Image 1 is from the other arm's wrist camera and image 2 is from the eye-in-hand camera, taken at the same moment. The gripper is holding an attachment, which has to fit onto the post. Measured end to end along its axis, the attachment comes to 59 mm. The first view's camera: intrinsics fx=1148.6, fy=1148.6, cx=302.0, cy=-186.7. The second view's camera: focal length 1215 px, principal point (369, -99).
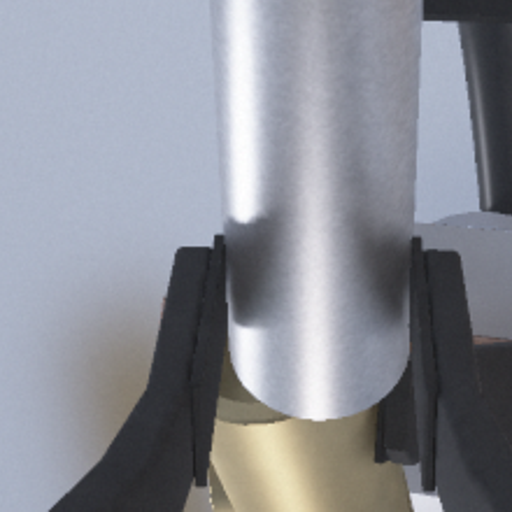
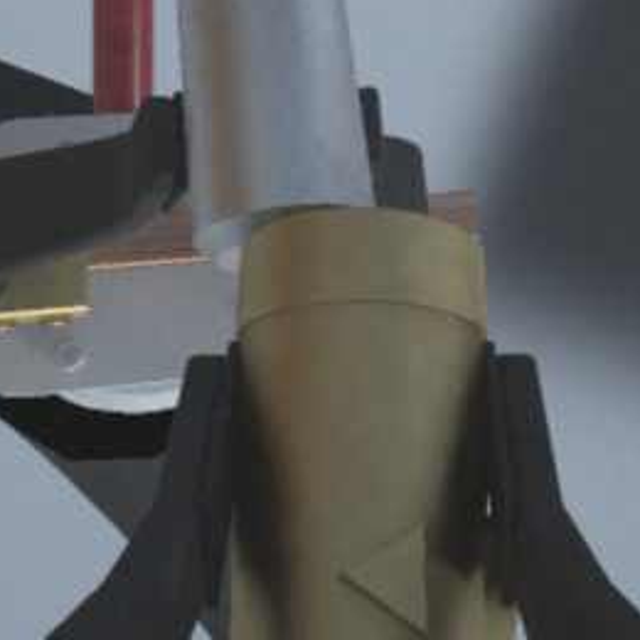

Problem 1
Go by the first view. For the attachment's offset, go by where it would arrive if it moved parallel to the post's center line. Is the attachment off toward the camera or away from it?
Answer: away
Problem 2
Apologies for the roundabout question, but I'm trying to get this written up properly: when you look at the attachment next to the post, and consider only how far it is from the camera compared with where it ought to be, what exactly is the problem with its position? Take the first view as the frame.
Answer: It's too far from the camera
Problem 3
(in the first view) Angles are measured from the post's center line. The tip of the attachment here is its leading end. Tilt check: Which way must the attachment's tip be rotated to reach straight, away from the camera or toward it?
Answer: The tip must be rotated 5.0° away from the camera.
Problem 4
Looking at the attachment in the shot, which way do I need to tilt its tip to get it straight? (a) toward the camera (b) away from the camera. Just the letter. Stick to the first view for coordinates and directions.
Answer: b
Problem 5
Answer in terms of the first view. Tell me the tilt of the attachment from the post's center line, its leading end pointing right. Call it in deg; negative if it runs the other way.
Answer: -9.9
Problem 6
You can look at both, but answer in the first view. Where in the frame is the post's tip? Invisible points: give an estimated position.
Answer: (319, 352)
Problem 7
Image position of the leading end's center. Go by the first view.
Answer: (266, 320)
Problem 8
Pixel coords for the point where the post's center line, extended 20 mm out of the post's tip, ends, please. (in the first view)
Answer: (321, 484)
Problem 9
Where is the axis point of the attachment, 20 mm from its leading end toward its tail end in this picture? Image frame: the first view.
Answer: (301, 430)
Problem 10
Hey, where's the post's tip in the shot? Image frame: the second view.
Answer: (287, 253)
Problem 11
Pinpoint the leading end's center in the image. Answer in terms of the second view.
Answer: (362, 255)
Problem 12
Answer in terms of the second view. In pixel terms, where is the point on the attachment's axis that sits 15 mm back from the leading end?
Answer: (361, 428)
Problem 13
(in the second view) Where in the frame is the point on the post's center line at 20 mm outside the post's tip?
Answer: (312, 483)
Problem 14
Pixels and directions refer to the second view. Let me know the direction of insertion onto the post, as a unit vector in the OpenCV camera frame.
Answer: [-0.14, -0.86, 0.49]
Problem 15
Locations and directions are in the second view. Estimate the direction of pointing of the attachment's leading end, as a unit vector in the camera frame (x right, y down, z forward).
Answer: [0.00, -0.79, 0.61]
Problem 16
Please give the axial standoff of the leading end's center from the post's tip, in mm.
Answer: 2.2
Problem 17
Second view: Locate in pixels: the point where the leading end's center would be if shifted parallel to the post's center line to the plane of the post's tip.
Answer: (358, 231)
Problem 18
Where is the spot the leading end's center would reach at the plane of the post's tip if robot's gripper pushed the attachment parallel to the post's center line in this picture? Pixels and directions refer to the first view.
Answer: (265, 304)
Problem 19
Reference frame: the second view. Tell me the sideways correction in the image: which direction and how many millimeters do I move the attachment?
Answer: Left, 6.8 mm
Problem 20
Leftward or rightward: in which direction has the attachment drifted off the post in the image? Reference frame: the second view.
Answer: Rightward
